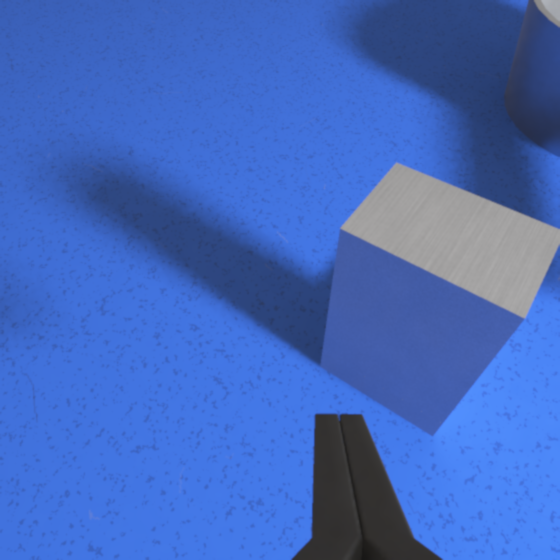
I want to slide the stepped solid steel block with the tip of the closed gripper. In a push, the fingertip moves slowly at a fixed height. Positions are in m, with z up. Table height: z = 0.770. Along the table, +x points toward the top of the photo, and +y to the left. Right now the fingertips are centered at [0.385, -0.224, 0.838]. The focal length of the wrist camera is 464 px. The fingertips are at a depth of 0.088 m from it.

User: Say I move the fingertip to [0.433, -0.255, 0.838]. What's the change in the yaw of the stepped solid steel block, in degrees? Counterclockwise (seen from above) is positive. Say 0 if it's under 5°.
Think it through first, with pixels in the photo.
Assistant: The push goes from [337, 439] to [447, 246].
In the photo, it goes mostly up.
The center of mass is at [421, 308]. Projected to the push's height, it's at [455, 229].
The push's line passes through the center of mass.
Pushing up, through the center of mass, slides it with almost no turn.
Answer: 0
